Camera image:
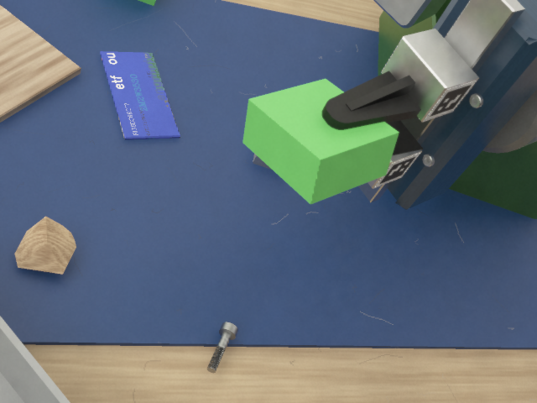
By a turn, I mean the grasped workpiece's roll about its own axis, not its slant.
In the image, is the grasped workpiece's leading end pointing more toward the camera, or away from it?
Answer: Toward
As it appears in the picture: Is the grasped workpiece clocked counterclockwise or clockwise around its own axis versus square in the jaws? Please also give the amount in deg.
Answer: Counterclockwise, 18 degrees
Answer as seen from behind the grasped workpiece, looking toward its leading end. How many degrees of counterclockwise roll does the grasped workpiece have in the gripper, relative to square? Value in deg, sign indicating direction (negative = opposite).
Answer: -18
